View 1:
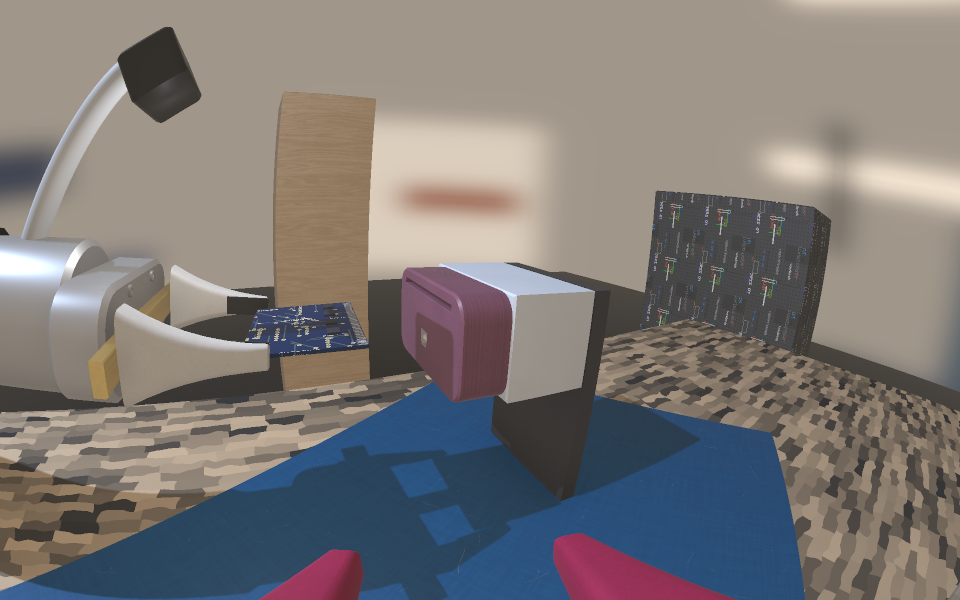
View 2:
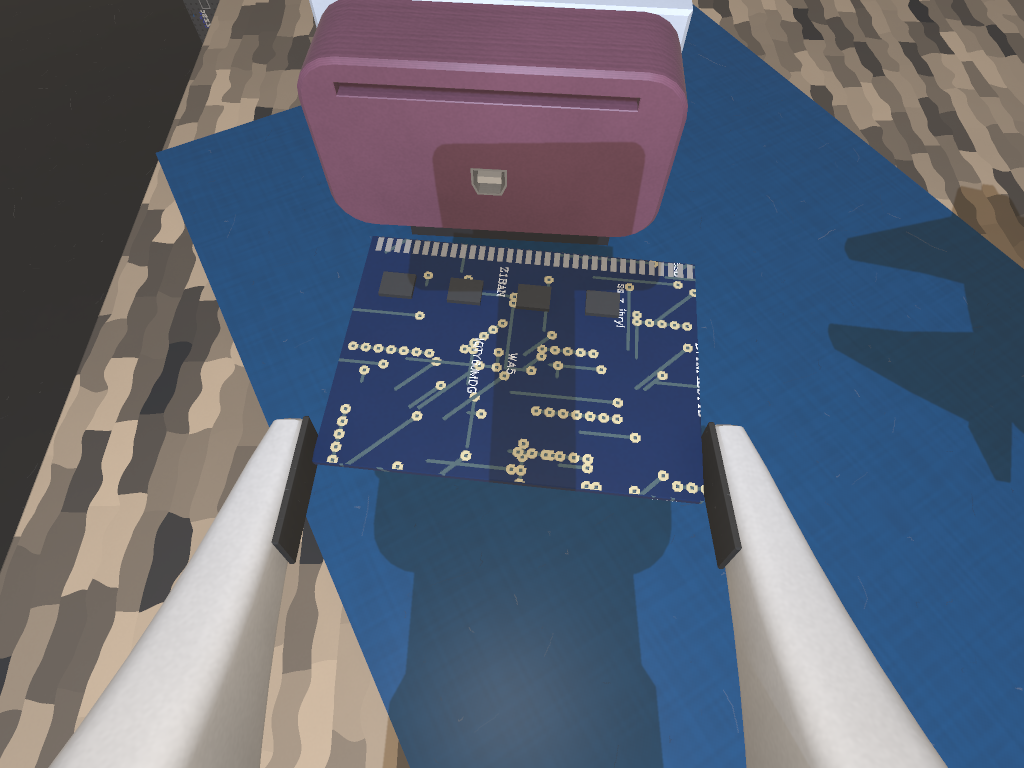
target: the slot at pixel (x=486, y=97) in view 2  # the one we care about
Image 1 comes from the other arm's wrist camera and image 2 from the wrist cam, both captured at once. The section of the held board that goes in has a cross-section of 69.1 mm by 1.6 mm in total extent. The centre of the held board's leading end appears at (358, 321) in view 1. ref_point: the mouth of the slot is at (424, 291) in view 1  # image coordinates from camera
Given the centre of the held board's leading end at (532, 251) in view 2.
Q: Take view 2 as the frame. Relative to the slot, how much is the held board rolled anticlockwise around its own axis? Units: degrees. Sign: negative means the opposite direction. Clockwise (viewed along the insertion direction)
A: 0.0
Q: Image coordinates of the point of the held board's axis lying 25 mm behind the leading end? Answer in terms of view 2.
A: (520, 352)
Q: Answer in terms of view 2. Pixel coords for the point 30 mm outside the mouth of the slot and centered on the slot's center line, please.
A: (473, 189)
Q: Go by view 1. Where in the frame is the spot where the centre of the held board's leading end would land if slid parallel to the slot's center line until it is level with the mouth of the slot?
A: (432, 316)
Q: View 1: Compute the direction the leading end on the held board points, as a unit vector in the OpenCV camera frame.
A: [0.91, -0.08, 0.40]
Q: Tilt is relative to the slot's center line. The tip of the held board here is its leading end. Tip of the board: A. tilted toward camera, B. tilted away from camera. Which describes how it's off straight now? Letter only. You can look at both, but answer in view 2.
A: A
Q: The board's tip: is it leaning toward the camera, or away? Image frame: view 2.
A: toward
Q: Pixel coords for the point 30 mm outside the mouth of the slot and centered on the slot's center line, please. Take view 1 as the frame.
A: (368, 294)
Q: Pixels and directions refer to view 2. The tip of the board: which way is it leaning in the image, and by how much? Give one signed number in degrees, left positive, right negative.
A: -2.3°
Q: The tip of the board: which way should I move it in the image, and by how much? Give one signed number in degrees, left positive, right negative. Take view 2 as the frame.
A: 2.3°
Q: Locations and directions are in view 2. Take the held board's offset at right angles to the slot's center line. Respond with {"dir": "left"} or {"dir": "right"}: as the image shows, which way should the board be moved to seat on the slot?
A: {"dir": "left"}
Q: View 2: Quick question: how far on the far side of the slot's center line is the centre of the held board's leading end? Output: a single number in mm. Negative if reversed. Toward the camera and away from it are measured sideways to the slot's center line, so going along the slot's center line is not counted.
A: 8.5
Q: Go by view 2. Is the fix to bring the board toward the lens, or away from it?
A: Toward the lens, 8.5 mm.
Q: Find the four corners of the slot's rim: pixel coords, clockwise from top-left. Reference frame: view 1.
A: (405, 276), (451, 305), (450, 312), (405, 282)
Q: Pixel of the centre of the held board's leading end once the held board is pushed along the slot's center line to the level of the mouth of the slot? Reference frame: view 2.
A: (539, 134)
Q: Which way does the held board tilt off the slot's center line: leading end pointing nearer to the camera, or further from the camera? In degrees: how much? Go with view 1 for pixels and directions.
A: 2.9° nearer
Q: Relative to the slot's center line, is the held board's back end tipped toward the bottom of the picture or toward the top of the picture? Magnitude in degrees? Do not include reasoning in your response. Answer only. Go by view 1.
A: 1.4° down
